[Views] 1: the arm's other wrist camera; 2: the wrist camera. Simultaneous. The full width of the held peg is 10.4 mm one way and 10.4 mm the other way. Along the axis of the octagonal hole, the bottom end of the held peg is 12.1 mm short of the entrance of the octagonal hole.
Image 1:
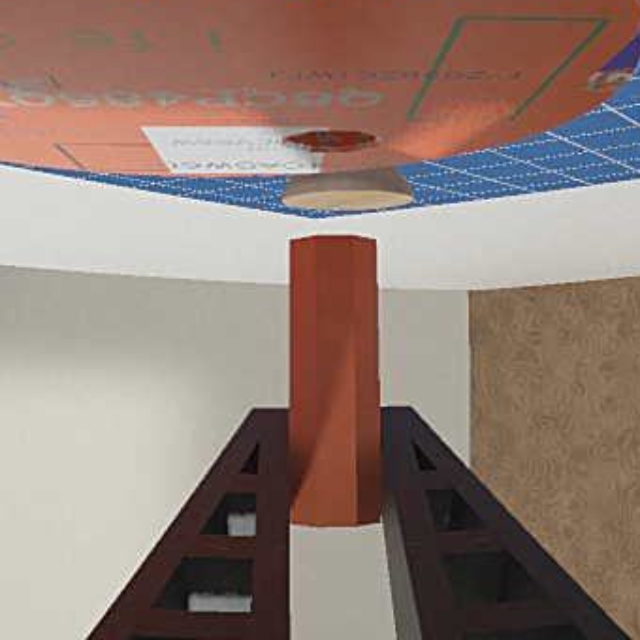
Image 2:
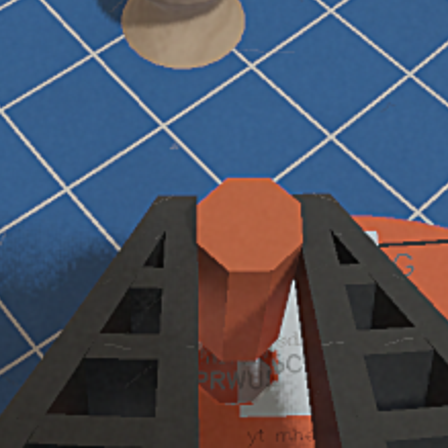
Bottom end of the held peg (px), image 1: [331, 242]
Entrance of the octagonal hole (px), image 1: [331, 142]
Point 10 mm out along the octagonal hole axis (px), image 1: [332, 224]
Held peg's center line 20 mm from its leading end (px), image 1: [333, 409]
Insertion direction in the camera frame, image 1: [0.00, -0.97, 0.26]
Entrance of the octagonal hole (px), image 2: [234, 365]
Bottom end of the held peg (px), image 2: [237, 323]
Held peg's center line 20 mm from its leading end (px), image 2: [244, 270]
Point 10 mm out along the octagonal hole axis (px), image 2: [237, 340]
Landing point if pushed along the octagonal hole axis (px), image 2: [234, 355]
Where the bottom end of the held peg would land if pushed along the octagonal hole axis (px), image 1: [330, 144]
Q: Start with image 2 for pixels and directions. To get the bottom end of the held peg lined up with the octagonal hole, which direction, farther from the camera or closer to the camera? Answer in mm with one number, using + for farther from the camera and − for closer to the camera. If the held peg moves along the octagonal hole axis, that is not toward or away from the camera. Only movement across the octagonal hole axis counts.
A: -2
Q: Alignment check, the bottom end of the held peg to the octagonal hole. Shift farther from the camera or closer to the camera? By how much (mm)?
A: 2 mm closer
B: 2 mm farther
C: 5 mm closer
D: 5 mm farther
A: A
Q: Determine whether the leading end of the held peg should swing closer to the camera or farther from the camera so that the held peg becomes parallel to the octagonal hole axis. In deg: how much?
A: 4.4 deg closer
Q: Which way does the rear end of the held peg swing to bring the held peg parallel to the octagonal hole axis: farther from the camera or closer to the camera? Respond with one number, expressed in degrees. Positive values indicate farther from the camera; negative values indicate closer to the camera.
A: 4.4
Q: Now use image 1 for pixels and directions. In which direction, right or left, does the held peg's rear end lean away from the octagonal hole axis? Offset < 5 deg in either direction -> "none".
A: none
